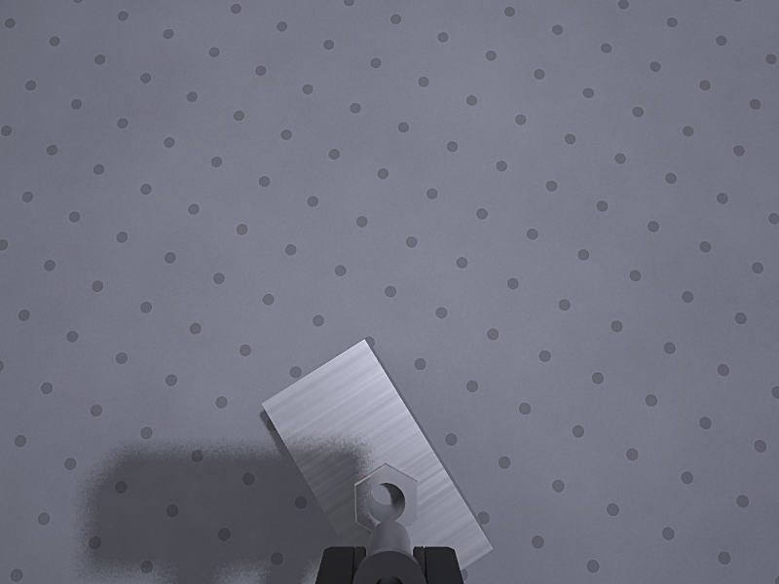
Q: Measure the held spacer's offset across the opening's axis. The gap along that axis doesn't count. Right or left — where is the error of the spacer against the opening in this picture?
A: Right
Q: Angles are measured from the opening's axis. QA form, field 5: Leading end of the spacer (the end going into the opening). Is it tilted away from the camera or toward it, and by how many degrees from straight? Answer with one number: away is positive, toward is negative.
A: 6.9°
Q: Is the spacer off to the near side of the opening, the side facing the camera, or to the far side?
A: near
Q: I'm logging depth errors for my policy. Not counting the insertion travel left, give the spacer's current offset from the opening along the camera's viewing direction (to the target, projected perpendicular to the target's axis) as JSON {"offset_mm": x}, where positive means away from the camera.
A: {"offset_mm": -1.0}
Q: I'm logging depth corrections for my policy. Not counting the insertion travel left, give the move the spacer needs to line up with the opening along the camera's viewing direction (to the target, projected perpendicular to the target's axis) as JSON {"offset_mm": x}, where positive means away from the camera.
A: {"offset_mm": 1.0}
